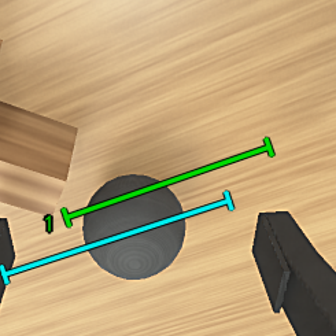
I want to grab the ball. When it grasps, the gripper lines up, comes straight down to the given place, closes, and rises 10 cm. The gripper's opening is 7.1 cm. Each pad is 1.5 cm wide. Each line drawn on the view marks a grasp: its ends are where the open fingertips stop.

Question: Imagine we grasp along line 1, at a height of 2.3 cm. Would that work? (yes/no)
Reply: no
